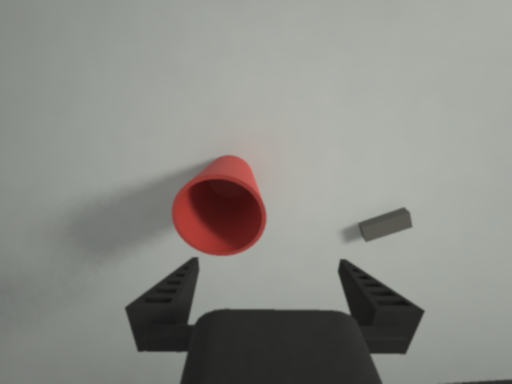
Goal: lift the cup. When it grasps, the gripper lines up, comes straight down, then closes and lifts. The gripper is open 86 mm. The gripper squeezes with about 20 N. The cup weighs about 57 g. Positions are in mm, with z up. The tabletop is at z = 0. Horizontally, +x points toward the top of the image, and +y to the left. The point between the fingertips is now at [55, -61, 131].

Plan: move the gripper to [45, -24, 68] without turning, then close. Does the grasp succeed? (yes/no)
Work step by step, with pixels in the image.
Open fingertips: [172, 221] and [271, 222]
Their height above the table: 68 mm
Way in: clear.
The fingers overlap it by 18 mm from their tips.
Width at the pads: 71 mm
Once gripped, the pads press on it about 10° from head-on.
Weight: about 57 g
Center of mass: [225, 193], 15 mm horizontally from the middle of where it's gripped
The pads can hold that.
Answer: yes
